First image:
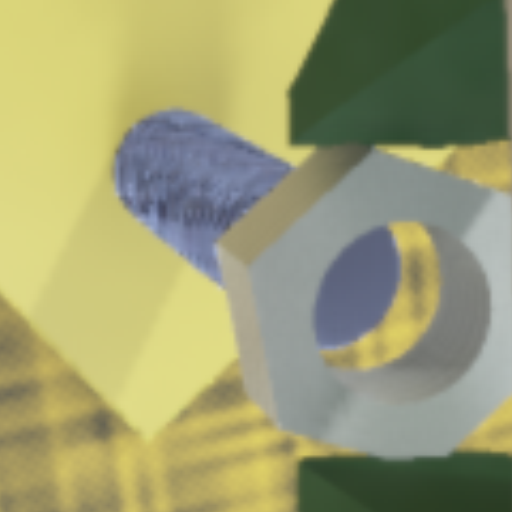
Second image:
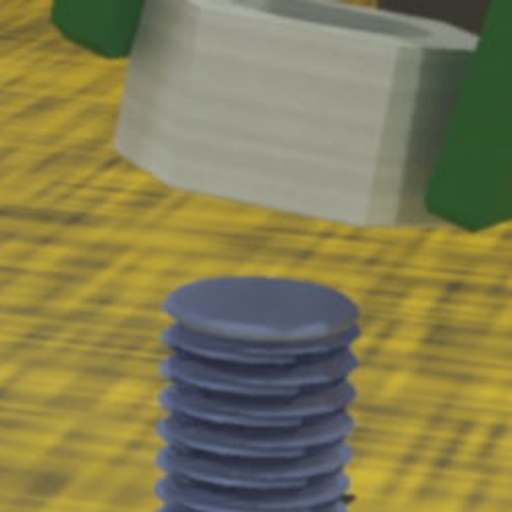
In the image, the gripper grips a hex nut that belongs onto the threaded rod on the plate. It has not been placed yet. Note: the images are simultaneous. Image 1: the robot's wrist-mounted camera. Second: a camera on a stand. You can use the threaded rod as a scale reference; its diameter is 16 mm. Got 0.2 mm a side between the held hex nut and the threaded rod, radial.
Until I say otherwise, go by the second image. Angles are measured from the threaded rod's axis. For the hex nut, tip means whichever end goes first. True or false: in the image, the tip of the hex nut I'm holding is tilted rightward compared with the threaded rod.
False
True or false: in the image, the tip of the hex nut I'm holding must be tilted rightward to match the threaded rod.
True
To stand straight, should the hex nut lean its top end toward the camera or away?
toward
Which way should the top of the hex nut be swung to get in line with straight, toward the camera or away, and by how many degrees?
Toward the camera, 5°
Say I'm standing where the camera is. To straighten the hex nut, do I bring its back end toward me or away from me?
Toward
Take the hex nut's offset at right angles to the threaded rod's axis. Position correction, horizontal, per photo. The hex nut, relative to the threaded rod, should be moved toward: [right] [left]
Left
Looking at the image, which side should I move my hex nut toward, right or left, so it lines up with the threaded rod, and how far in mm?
Left, 2.0 mm
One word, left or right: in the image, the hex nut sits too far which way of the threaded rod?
right
